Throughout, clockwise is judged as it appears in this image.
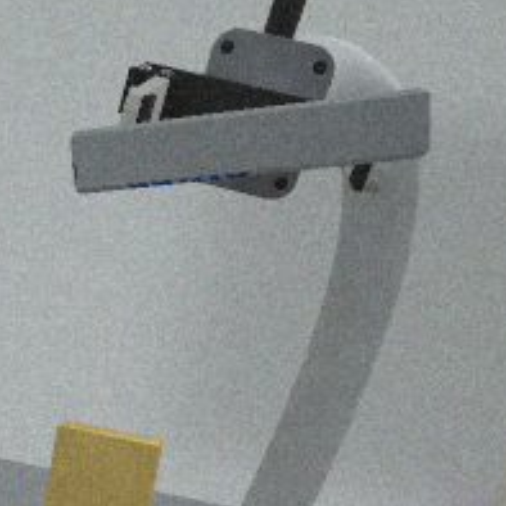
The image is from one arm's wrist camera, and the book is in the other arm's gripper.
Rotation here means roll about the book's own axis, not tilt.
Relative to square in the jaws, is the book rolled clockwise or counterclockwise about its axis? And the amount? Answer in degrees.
counterclockwise, 20°
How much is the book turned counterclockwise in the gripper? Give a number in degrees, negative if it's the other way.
20
